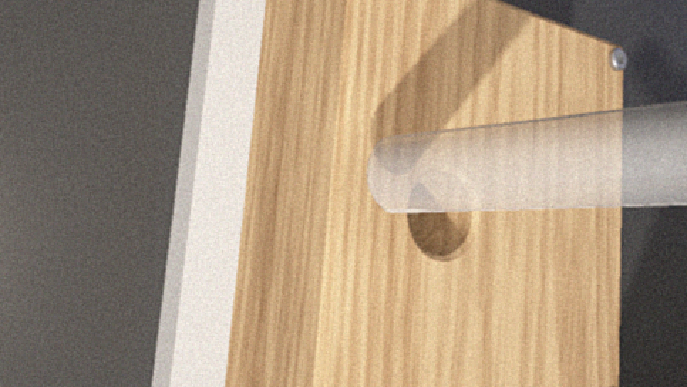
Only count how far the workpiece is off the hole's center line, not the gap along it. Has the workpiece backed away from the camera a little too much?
No
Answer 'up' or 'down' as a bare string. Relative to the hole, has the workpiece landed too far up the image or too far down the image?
up
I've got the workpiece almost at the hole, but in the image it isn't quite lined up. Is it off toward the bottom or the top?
top
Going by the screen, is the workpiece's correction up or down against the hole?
The correction is down on the screen.
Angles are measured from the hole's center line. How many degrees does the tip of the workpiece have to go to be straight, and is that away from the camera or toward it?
13°, away from the camera
